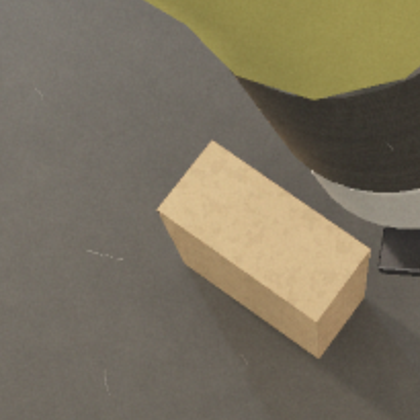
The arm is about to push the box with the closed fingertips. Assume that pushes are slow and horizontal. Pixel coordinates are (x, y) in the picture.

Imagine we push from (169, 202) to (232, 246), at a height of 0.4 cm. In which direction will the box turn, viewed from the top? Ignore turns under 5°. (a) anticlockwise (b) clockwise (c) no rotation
c
